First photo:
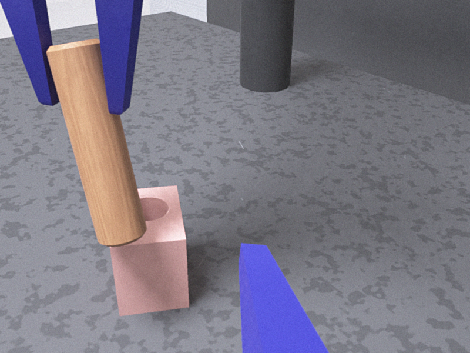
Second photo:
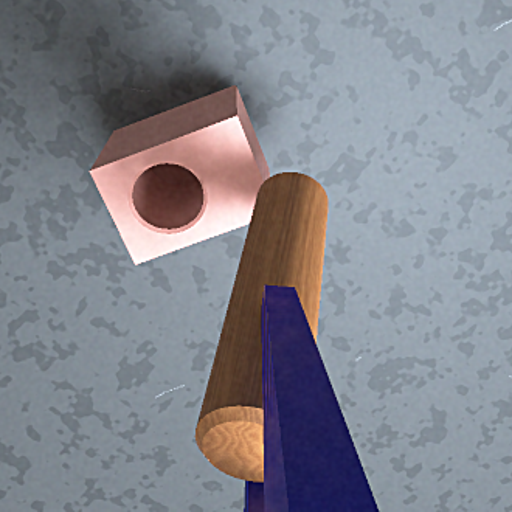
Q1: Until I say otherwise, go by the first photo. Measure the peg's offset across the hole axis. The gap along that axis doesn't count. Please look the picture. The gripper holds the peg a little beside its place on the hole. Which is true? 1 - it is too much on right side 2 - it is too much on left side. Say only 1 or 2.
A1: 2
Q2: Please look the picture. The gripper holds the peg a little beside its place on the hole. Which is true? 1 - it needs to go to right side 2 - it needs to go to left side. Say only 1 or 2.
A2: 1
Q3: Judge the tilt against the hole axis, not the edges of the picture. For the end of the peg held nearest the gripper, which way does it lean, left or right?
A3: left
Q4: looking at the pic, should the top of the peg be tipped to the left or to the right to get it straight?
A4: right
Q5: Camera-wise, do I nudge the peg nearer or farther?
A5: farther
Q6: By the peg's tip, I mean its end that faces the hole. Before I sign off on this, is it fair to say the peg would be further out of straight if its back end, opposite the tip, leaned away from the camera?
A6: Yes
